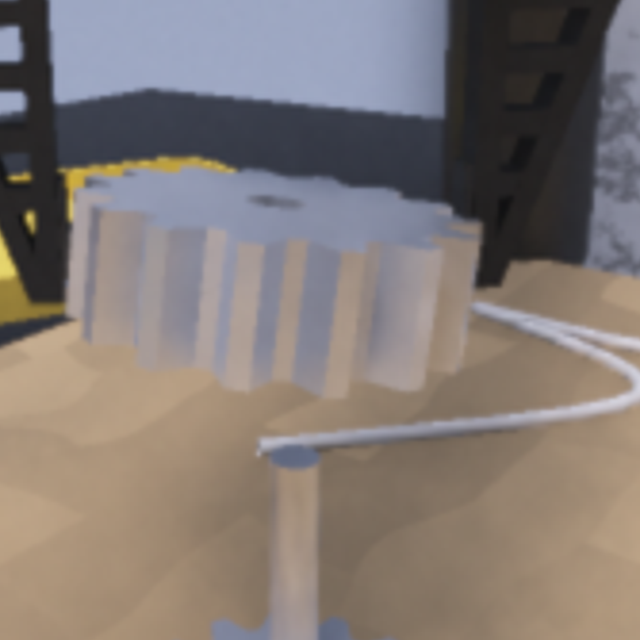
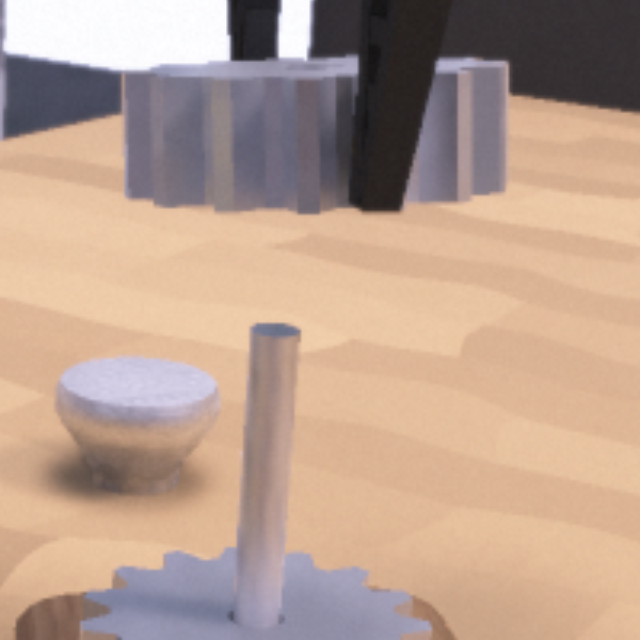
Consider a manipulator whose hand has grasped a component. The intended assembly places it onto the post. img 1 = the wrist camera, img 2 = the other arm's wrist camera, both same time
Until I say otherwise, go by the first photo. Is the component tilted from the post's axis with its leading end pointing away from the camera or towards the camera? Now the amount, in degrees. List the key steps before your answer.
If it were straight, the component would be seen about 69° from end-on
It's seen about 73° from end-on
Its top leans 73 - 69 = 4° away from the camera, so its leading end points towards the camera
So: Towards, 4°
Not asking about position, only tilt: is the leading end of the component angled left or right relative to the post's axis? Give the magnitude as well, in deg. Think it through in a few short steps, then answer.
Leading end at (262, 322)
10 mm back along its center line: (270, 243)
If it were straight, that would be at (261, 244)
The difference has a component of 9.1 px right
At about 8.37 px/mm, that's 9.1 / 8.37 = 1.1 mm
Its top leans asin(1.1 / 10) = 6° that way, so its leading end points left
So: Left, 6°
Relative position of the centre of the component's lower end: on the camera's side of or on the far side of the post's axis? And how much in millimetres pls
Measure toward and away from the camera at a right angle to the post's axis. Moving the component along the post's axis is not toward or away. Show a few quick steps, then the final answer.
The first photo: leading end at (262, 322), post at (294, 456)
The second photo: leading end at (315, 188), post at (275, 329)
Let g be the gap along the axis, d the offset away from the first photo's camera, and s the offset to the right in the first photo
s ≈ -4.1 mm
In the first photo it looks 15.9 mm out along the axis: 0.88 g + 0.47 d + 0.01 s = 15.9
In the second photo it looks 3.9 mm across the axis (right is positive): -0.99 d - 0.17 s = 3.9
Solving: g = 19.8 mm, d = -3.2 mm
So: Camera's side, 3.2 mm
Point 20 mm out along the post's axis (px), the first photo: (295, 312)
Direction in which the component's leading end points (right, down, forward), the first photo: [-0.08, 0.97, 0.21]
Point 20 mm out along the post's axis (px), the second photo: (285, 179)
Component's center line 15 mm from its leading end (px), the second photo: (313, 67)
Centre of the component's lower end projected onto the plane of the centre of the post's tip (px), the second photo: (304, 339)
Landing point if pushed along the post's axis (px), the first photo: (262, 468)
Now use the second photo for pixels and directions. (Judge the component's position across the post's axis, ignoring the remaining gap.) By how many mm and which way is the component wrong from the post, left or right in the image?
3.9 mm right
